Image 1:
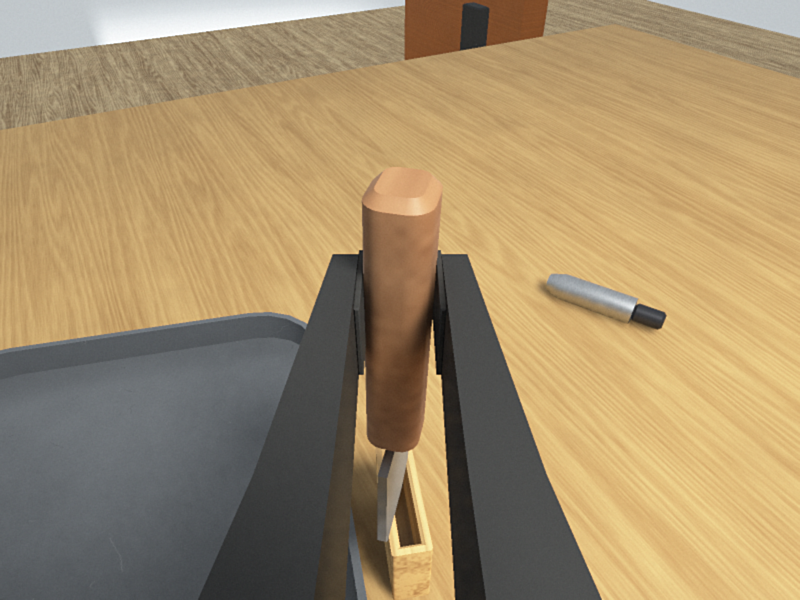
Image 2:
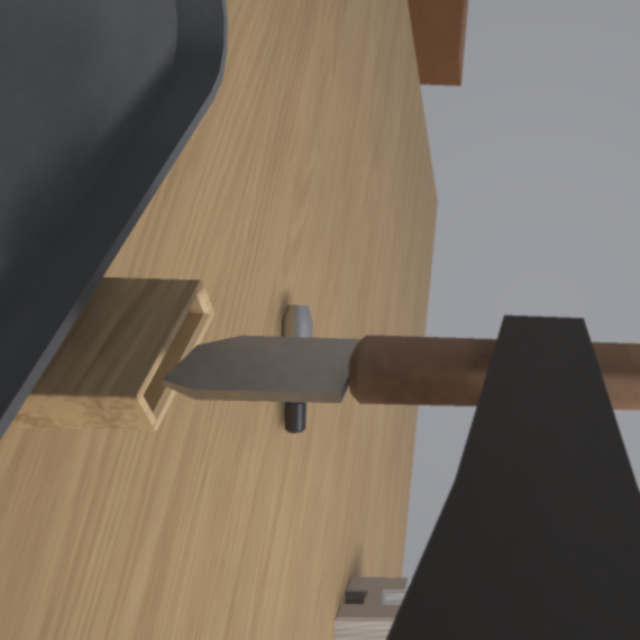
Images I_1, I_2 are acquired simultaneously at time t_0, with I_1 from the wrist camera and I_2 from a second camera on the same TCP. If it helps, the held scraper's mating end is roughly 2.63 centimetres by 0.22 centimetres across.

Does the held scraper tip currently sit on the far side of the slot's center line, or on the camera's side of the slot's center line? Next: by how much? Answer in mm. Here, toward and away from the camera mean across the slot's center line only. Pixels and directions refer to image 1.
Camera's side, 7.5 mm

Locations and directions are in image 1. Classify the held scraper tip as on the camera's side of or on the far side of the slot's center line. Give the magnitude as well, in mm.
Camera's side, 7.5 mm

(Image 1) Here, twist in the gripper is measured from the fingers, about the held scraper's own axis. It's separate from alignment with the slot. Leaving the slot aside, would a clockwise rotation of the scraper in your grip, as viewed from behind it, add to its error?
Yes

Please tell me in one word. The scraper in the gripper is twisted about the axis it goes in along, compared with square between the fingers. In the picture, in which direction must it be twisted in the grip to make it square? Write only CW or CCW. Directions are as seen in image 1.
CCW

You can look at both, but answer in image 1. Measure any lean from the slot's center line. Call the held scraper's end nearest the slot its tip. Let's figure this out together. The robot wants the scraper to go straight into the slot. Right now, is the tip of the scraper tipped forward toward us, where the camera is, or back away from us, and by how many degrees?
Forward toward us, 2 degrees.

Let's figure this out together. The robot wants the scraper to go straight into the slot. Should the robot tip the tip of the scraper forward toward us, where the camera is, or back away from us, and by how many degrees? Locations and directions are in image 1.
Back away from us, 2 degrees.

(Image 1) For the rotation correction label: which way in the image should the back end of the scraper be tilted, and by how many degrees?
Left, 2°

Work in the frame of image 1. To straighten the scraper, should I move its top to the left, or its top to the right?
Top to the left

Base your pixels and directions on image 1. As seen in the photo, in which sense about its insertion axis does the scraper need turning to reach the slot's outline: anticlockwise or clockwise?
anticlockwise

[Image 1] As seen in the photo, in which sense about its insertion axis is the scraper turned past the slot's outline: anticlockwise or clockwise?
clockwise

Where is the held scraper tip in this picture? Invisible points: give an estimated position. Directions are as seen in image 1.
[393, 511]

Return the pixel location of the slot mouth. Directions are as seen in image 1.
[401, 494]

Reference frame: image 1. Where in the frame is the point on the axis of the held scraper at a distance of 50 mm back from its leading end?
[397, 388]

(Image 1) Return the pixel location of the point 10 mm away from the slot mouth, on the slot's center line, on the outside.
[401, 475]

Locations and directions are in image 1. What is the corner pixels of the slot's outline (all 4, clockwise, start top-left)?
[384, 452], [403, 449], [421, 542], [400, 545]

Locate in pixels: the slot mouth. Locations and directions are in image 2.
[179, 350]

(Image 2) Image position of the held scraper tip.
[180, 363]

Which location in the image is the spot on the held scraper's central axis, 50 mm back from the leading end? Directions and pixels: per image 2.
[423, 370]

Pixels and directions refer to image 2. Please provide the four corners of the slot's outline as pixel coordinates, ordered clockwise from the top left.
[200, 294], [207, 313], [156, 413], [146, 394]

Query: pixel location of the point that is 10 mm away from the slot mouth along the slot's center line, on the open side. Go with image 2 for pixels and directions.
[226, 351]

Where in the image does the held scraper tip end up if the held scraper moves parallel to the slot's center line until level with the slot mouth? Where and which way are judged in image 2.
[161, 363]

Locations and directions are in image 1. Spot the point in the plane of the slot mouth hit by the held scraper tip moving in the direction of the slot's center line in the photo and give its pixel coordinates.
[393, 518]
